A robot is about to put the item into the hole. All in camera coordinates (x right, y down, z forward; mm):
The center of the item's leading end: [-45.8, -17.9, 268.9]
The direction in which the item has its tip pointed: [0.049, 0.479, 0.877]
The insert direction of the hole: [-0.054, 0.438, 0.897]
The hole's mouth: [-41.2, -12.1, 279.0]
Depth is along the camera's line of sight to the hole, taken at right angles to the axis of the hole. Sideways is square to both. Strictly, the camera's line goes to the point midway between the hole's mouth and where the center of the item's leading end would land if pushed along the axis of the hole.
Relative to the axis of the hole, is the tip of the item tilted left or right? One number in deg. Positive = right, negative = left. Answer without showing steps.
5
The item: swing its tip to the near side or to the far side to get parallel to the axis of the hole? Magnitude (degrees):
Far side, 4 degrees
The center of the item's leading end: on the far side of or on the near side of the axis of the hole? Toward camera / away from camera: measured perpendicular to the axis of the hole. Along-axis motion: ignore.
Far side
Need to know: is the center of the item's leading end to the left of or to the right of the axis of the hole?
Left
